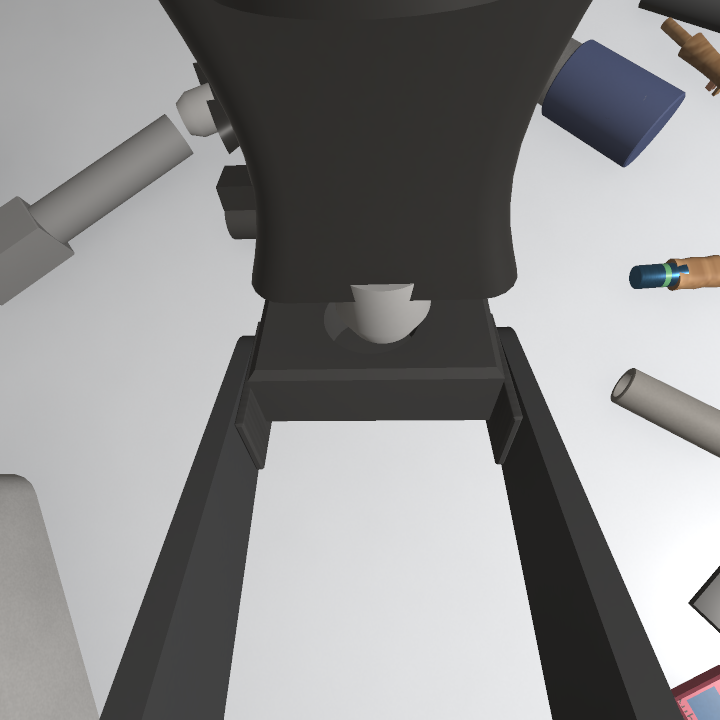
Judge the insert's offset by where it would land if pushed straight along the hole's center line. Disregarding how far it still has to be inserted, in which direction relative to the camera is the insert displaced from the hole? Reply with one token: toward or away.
toward

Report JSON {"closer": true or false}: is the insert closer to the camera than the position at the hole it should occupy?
{"closer": true}

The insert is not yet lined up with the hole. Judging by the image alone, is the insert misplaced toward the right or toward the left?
Toward the right

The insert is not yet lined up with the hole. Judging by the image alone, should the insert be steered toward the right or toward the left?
Toward the left

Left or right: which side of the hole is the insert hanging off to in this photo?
right
